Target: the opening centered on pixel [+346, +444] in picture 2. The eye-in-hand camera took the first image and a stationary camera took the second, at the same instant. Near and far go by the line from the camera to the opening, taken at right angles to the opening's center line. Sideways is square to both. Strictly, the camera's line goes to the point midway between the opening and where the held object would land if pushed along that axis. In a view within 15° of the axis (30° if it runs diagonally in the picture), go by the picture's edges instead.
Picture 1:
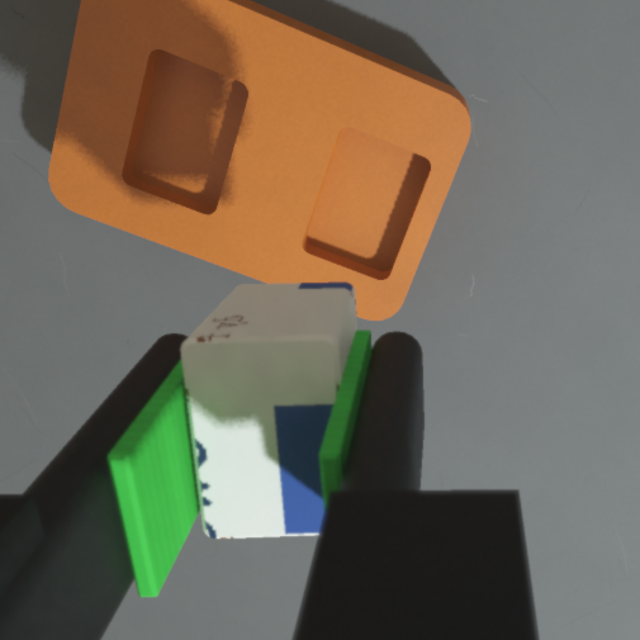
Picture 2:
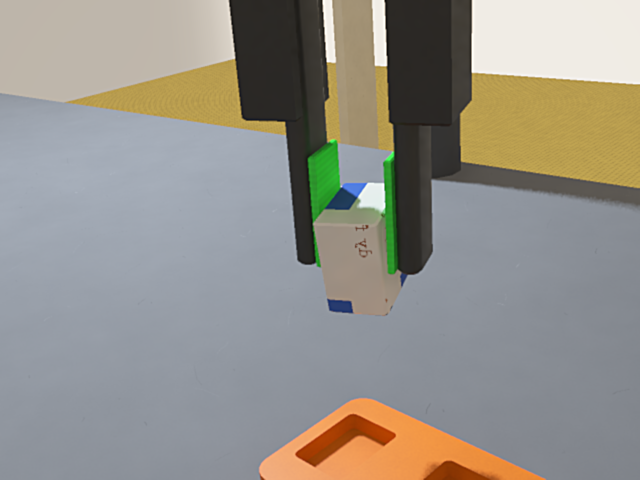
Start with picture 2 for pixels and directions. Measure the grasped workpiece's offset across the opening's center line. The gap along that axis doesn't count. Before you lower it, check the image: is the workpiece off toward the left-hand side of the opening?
No
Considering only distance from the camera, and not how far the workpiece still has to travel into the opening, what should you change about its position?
Move it closer to the camera
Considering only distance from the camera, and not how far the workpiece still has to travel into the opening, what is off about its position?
It is too far from the camera
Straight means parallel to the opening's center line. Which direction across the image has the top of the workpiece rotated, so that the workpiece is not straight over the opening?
Left
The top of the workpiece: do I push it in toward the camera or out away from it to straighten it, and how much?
Out away from the camera, 5 degrees
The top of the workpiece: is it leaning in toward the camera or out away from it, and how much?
In toward the camera, 5 degrees
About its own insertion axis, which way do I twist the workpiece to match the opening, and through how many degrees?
Clockwise, through 23 degrees.
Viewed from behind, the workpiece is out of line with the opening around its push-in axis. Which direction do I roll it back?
Clockwise
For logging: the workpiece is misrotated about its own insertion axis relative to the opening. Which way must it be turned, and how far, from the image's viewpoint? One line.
clockwise 23 degrees
